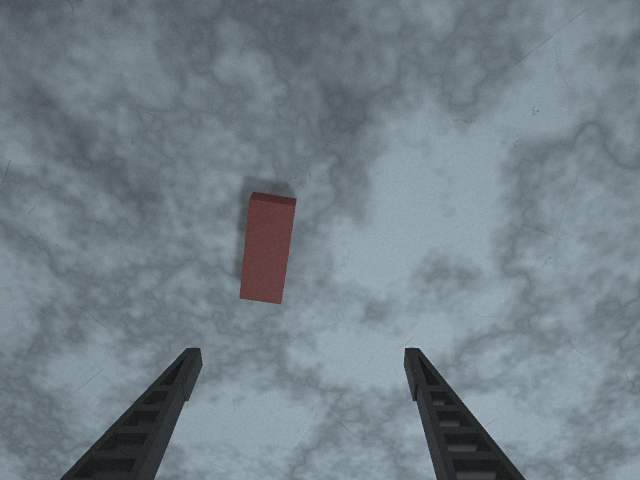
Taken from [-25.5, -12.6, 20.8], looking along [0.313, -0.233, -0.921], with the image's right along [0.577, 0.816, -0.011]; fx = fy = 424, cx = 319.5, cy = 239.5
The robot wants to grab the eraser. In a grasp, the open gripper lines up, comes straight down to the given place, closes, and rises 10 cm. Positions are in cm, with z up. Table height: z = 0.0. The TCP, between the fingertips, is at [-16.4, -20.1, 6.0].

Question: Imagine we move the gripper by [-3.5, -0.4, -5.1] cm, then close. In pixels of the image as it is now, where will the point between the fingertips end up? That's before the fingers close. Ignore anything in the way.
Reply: [260, 252]

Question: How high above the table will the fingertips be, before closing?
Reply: 0.9 cm

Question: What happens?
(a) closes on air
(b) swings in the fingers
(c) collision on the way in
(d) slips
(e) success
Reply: e

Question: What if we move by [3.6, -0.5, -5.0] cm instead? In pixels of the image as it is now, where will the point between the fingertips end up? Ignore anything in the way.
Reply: [337, 346]

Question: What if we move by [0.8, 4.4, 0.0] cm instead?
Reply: [400, 320]

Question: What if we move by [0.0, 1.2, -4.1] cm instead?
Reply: [324, 294]

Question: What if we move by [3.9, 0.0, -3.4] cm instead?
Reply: [348, 364]

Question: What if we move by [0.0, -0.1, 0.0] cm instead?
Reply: [300, 357]

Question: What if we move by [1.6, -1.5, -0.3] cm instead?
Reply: [297, 391]

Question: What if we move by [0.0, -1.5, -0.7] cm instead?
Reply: [277, 362]
